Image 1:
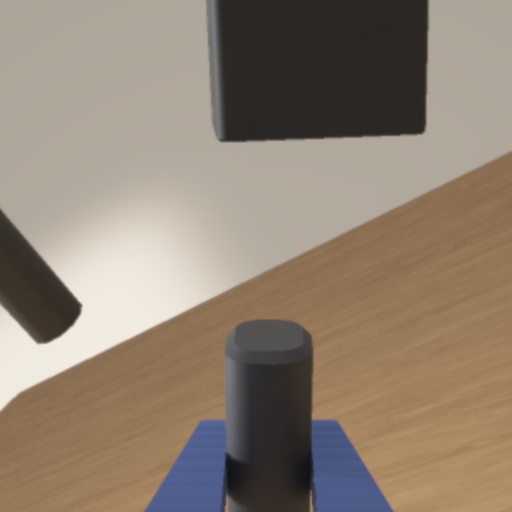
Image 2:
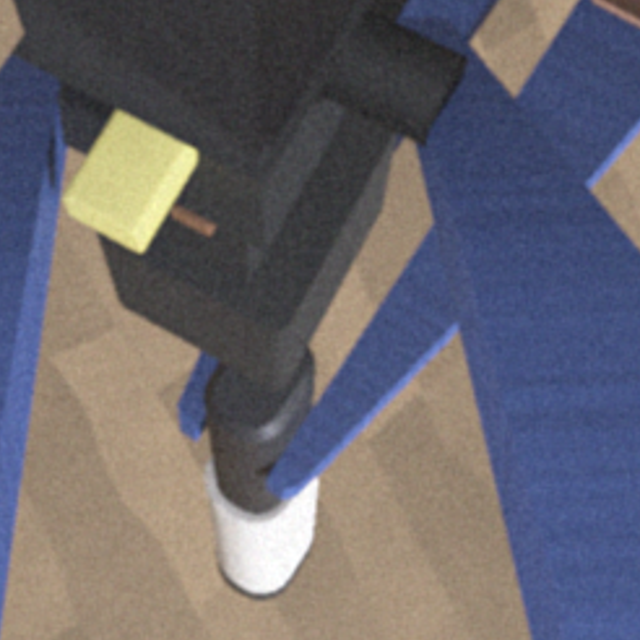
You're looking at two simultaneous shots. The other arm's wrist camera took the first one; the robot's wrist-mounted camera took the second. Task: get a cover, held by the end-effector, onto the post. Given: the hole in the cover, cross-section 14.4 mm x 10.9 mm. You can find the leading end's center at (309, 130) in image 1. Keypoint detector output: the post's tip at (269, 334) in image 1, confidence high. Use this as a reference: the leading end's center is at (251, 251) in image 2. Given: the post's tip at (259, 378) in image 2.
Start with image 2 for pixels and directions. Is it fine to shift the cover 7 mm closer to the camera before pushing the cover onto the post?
Not yet. Swing the cover's back end 3° farther from the camera, pivoting on its leading end. Roll it 5° clockwise, as seen from its back end. Then make that move, and push it straight on.
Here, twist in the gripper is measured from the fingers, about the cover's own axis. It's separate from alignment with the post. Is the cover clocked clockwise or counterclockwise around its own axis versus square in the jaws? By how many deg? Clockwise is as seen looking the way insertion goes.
clockwise, 32°
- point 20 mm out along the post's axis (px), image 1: (269, 161)
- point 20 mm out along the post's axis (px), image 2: (258, 324)
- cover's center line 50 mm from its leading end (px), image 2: (243, 59)
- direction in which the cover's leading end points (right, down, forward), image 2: [0.02, 0.43, 0.90]
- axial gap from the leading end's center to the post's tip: 24 mm
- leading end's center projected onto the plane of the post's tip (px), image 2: (254, 322)
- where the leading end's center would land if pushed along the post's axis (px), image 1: (305, 349)
